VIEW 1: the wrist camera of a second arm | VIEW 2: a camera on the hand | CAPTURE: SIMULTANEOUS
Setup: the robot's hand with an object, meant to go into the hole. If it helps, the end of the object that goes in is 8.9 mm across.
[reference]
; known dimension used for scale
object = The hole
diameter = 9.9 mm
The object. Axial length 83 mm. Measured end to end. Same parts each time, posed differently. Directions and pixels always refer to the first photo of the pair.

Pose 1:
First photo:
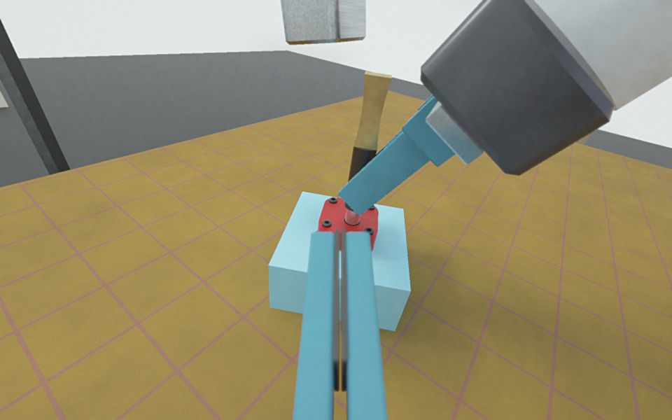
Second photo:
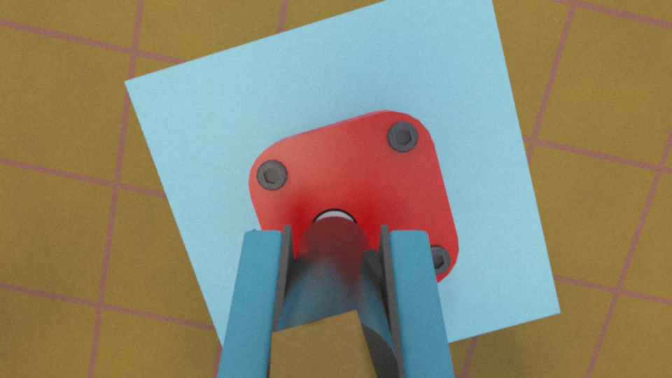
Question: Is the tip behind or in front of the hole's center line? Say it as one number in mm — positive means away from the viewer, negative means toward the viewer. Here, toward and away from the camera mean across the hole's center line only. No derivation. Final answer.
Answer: 0
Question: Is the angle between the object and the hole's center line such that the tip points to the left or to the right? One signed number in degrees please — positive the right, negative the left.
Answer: 0
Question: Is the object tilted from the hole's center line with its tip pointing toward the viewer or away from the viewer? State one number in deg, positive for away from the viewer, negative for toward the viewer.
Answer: 0

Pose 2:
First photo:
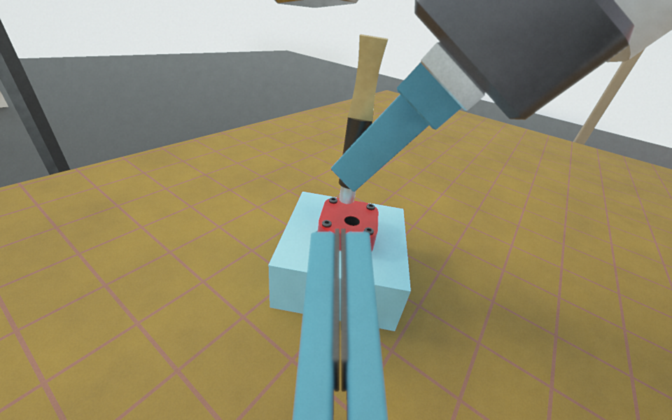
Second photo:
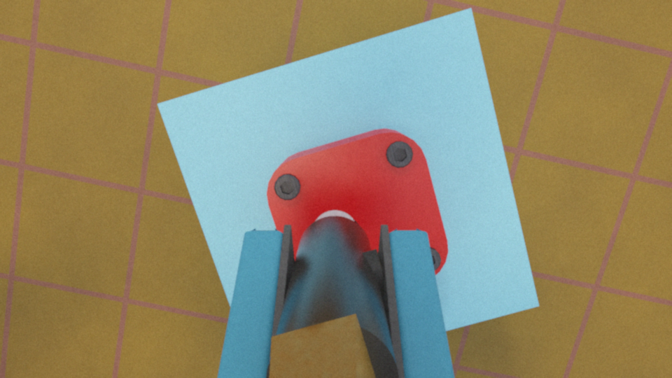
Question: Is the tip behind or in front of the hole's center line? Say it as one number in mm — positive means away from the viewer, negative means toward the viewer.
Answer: 0
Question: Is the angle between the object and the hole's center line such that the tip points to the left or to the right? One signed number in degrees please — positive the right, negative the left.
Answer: 0
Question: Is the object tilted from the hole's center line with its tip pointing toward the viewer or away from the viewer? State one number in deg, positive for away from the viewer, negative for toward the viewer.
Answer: 0

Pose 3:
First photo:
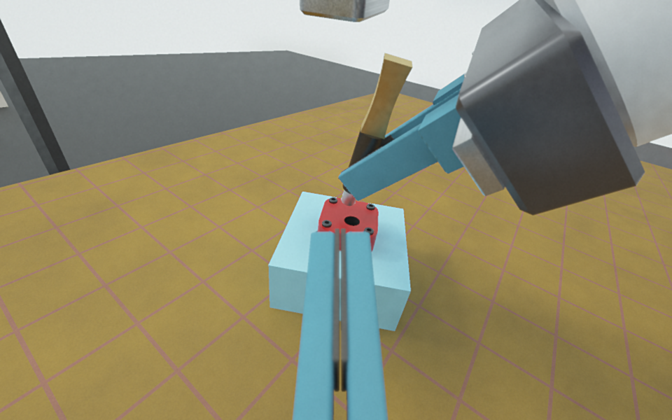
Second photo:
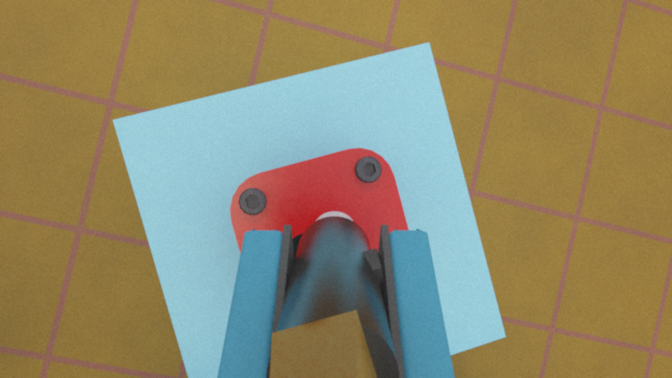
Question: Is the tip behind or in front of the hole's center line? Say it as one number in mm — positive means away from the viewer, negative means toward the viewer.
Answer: 6
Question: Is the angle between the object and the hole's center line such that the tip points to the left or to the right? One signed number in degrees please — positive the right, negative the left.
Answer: -8
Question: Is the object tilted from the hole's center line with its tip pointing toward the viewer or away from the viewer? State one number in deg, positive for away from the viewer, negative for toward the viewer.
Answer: 10
